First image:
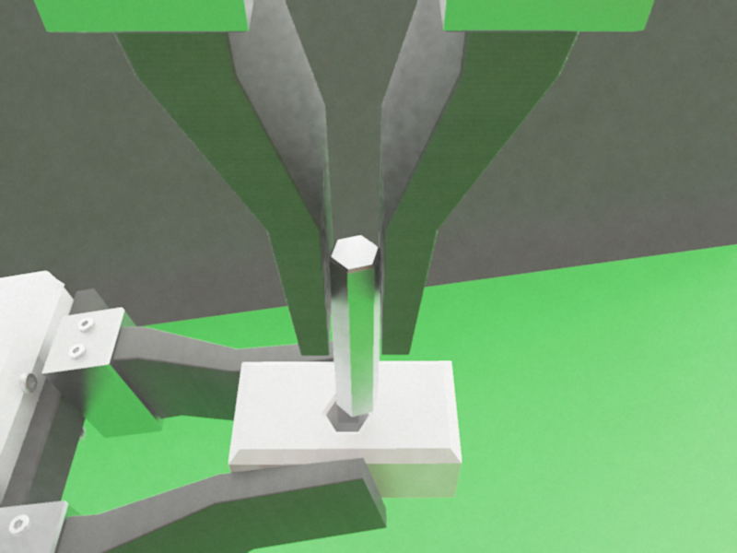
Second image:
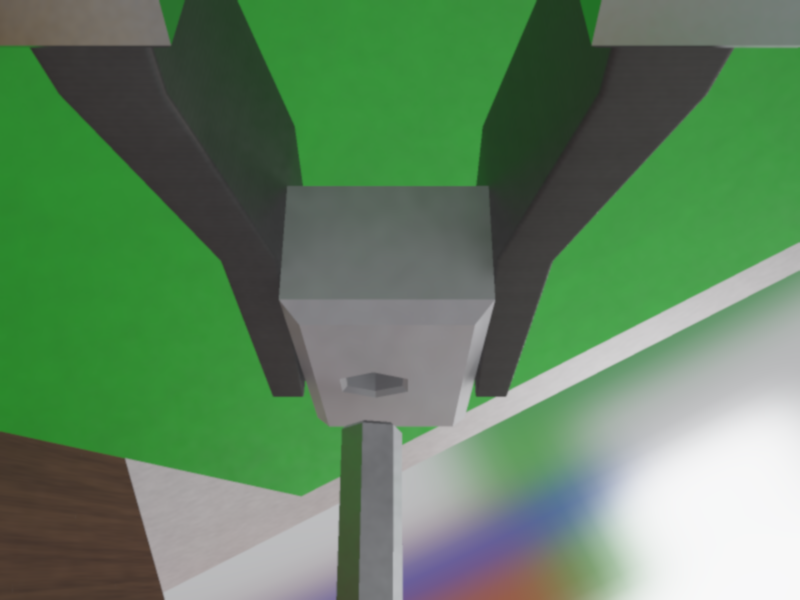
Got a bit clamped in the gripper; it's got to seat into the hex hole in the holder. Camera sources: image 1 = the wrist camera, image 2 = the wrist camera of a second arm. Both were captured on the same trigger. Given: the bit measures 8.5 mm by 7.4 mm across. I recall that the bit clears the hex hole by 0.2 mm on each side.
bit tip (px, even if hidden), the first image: (357, 400)
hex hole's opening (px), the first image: (347, 413)
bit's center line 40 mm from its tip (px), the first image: (354, 260)
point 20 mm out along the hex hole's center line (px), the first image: (345, 355)
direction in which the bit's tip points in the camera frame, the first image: [0.00, 0.67, 0.74]
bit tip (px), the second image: (372, 427)
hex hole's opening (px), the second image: (374, 385)
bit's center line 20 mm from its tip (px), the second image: (369, 580)
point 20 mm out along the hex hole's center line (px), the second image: (372, 534)
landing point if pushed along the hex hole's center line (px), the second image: (372, 390)
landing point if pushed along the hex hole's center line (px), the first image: (357, 414)
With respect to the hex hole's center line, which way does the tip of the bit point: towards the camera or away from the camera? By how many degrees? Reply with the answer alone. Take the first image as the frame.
0 deg
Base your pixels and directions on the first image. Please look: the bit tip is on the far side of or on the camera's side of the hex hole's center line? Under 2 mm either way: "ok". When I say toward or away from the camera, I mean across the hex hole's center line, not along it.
ok
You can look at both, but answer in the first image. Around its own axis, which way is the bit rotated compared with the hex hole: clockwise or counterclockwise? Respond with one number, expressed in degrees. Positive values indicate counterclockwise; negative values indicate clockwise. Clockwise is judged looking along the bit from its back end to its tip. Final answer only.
16
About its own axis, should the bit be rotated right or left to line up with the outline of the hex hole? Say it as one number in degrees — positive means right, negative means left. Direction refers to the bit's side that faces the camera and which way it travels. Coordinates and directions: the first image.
-16
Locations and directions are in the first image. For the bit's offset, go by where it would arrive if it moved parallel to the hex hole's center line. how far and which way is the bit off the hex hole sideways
2 mm right
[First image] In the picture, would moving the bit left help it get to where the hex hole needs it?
Yes
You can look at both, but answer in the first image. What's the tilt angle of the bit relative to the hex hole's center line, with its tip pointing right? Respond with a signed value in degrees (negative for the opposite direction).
0
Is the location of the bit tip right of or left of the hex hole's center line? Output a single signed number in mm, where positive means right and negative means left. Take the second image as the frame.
0
